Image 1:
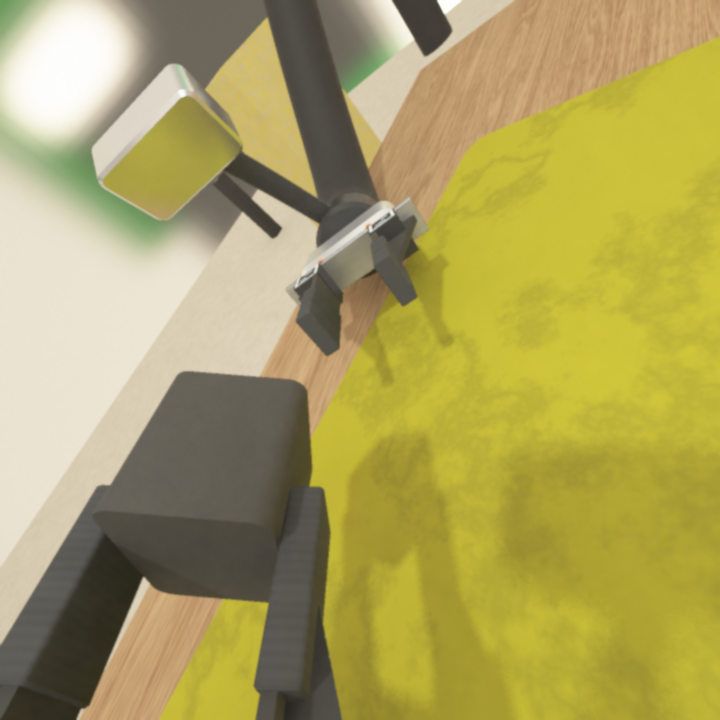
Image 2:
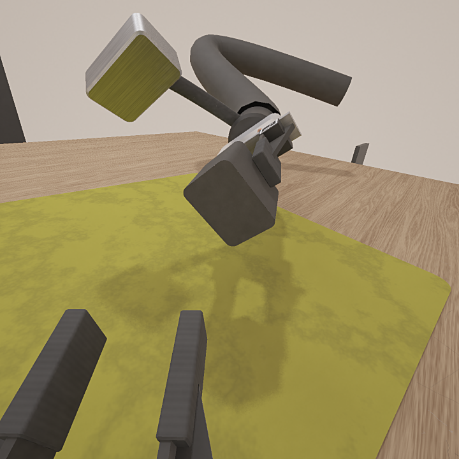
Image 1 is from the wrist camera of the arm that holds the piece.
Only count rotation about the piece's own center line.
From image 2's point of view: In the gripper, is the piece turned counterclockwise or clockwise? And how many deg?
counterclockwise, 4°
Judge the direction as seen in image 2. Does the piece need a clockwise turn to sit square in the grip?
yes
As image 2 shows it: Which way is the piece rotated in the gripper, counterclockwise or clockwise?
counterclockwise
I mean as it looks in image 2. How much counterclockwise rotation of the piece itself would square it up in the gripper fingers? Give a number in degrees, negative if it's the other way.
-4
